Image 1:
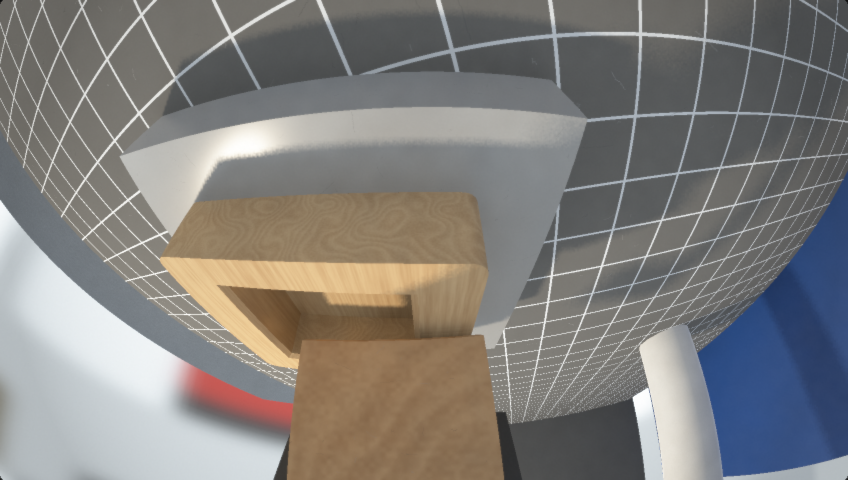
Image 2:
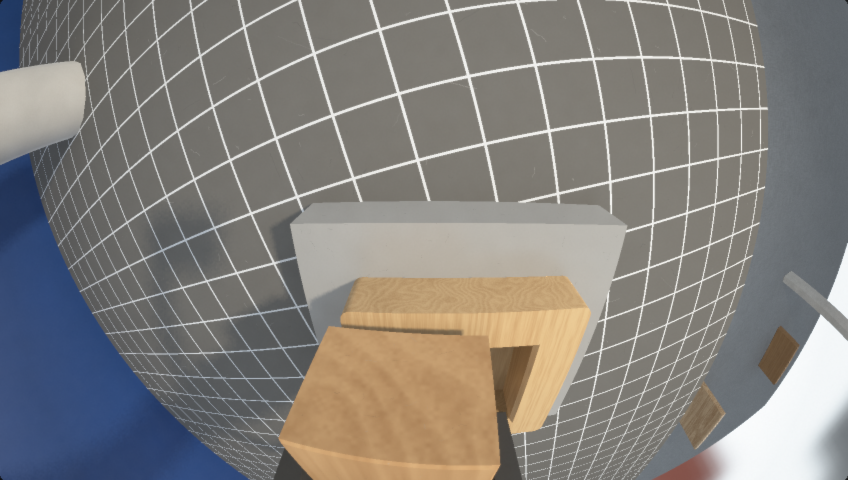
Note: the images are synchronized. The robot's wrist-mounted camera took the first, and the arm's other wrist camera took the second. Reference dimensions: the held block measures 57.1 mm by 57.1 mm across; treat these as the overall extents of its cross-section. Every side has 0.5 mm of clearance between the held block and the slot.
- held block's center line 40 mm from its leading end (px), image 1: (400, 471)
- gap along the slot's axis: 4.8 mm
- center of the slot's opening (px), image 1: (332, 337)
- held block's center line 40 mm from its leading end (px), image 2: (396, 468)
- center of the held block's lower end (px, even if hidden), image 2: (409, 379)
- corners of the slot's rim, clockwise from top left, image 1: (224, 288), (410, 298), (417, 366), (291, 356)
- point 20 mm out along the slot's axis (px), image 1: (324, 391)
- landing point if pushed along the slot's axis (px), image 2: (410, 371)
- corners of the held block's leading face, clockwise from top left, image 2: (332, 326), (485, 335), (470, 415), (355, 406)
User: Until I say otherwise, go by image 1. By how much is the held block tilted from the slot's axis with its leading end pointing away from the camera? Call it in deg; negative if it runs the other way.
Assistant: 2.7
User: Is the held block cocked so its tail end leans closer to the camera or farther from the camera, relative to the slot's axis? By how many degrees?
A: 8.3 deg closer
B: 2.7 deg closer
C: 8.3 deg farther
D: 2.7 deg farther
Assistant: B
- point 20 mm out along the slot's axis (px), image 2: (462, 430)
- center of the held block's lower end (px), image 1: (398, 368)
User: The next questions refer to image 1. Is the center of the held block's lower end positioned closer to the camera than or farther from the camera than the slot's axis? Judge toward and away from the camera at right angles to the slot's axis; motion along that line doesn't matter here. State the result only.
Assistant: farther
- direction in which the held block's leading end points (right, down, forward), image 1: [-0.05, -0.73, 0.69]
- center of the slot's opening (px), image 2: (460, 394)
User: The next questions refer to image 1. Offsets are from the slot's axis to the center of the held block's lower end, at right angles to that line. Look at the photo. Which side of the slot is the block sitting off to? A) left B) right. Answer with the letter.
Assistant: B
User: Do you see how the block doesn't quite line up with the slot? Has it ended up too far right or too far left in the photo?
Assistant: It's ended up too far right.
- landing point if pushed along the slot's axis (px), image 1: (399, 356)
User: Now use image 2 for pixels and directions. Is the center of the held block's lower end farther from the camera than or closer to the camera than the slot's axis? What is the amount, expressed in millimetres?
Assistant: closer, 17.9 mm
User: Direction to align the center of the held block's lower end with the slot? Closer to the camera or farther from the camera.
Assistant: farther
